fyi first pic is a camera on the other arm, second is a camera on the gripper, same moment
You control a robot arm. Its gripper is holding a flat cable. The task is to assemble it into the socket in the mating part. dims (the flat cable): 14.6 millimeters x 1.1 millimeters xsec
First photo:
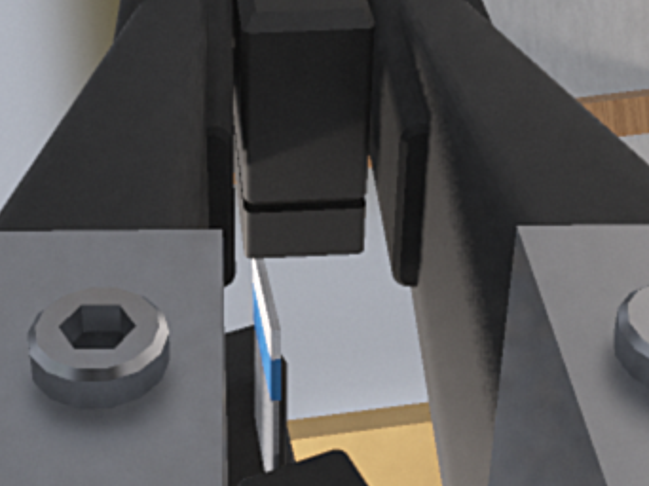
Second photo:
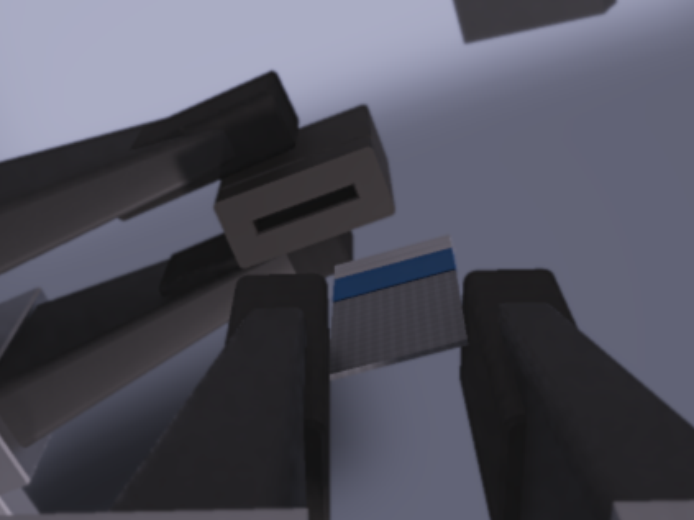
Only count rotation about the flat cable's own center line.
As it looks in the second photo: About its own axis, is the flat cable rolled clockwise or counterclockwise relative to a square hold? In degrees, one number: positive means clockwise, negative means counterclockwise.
-16.2
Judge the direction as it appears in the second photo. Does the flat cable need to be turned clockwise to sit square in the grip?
yes
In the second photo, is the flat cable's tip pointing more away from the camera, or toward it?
away
